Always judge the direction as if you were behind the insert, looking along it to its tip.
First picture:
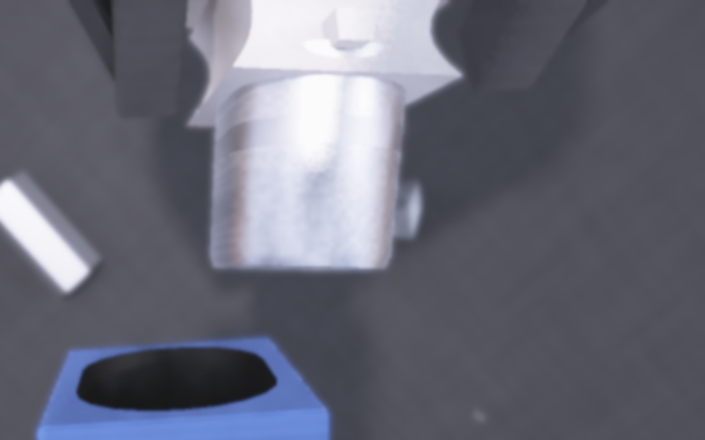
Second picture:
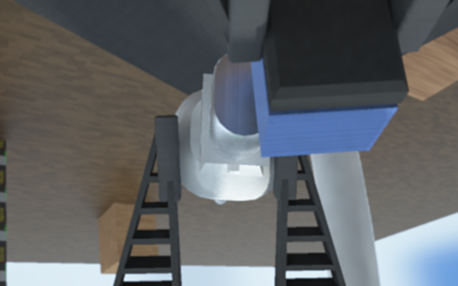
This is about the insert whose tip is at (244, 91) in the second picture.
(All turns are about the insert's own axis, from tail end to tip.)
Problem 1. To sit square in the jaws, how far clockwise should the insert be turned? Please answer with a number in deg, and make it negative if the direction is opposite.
3
